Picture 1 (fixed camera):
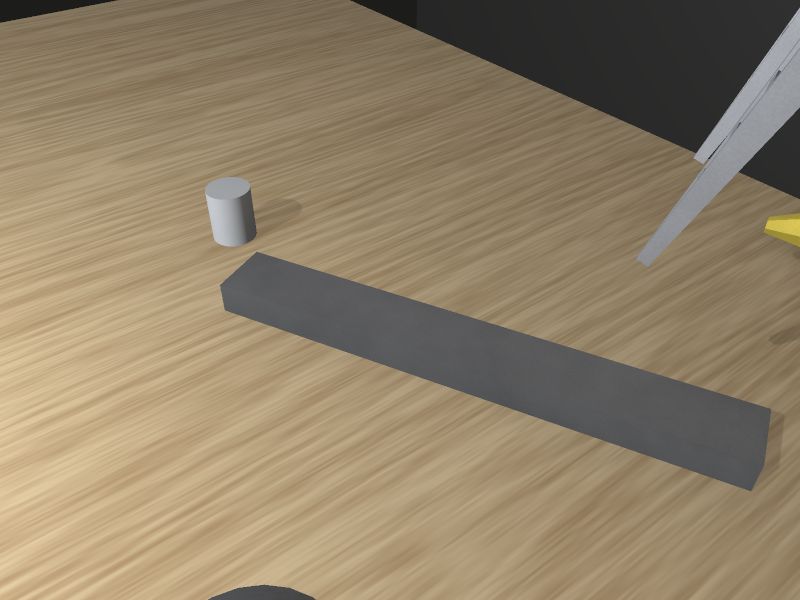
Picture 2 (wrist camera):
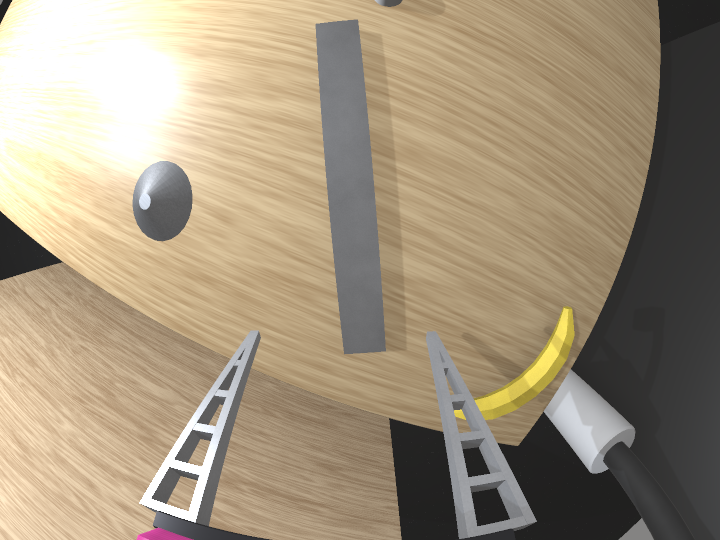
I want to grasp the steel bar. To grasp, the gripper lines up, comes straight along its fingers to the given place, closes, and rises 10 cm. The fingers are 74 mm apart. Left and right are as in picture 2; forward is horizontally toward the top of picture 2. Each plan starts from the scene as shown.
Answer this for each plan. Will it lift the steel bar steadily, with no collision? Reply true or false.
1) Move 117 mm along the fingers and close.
false
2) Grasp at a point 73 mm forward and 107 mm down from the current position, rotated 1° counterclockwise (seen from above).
true
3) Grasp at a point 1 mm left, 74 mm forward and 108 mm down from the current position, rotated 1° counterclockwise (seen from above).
true
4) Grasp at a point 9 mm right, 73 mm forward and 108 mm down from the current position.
true
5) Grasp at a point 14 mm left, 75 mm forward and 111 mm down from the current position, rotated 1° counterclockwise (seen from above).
true
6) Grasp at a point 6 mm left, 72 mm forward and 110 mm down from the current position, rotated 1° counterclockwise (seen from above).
true
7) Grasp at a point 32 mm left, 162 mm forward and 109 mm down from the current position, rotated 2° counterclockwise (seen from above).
false
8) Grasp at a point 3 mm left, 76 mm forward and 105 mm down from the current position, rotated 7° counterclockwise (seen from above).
true
